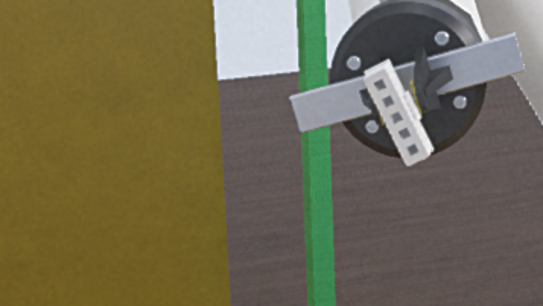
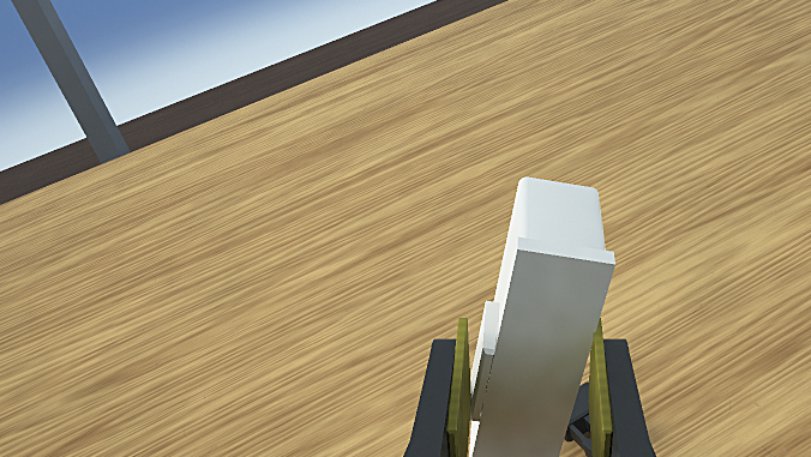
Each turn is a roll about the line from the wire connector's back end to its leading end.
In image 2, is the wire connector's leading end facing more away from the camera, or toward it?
away
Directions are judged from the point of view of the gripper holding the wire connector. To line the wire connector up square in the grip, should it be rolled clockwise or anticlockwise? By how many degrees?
anticlockwise, 11°
